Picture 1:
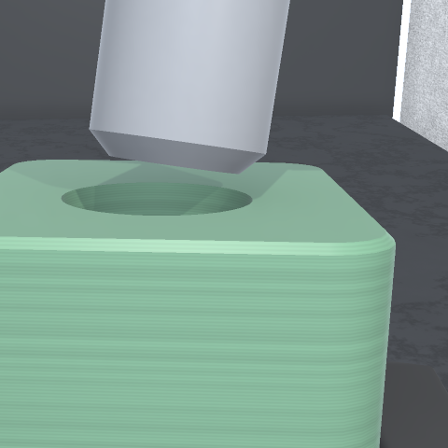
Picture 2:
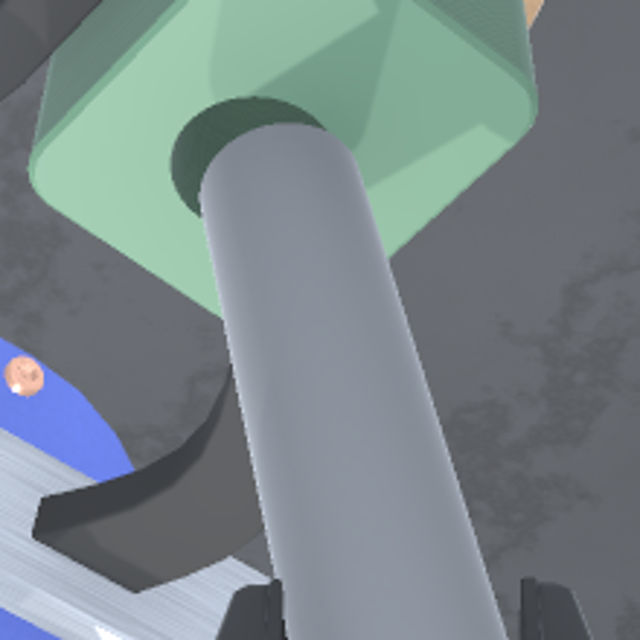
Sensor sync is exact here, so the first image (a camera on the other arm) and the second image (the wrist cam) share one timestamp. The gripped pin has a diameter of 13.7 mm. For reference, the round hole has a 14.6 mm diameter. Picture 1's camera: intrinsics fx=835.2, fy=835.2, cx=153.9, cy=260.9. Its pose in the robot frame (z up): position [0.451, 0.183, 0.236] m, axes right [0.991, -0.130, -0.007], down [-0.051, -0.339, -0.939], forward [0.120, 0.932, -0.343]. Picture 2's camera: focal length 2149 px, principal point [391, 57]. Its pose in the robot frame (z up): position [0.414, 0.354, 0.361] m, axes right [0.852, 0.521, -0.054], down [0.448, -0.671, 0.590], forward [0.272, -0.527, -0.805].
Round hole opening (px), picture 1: [156, 197]
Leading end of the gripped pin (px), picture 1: [174, 164]
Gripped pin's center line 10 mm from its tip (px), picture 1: [192, 33]
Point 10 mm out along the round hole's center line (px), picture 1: [158, 62]
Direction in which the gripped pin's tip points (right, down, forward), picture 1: [-0.14, 0.98, 0.14]
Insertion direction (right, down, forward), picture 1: [-0.01, 0.97, 0.25]
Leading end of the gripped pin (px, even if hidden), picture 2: [277, 179]
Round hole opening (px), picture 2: [255, 167]
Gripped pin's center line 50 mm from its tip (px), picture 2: [389, 612]
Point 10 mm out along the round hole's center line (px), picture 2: [251, 237]
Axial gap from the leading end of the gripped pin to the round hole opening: 2 mm
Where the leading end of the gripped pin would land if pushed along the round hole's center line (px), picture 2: [278, 163]
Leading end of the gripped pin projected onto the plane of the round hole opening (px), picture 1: [173, 193]
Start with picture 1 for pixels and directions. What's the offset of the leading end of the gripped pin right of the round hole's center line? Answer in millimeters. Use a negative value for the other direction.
1
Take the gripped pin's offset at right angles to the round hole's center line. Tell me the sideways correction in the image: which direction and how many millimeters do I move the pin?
Left, 1 mm
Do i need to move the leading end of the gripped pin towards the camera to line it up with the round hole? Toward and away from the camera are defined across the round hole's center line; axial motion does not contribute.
Yes
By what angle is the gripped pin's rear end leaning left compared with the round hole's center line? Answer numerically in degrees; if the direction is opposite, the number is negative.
-7
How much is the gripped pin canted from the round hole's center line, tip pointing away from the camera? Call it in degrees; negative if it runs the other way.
-6
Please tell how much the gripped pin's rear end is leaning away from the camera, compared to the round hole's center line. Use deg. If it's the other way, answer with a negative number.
6
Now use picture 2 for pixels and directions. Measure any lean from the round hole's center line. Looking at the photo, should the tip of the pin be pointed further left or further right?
It should be pointed further right.
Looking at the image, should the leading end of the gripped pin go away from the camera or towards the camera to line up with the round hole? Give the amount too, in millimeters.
0 mm
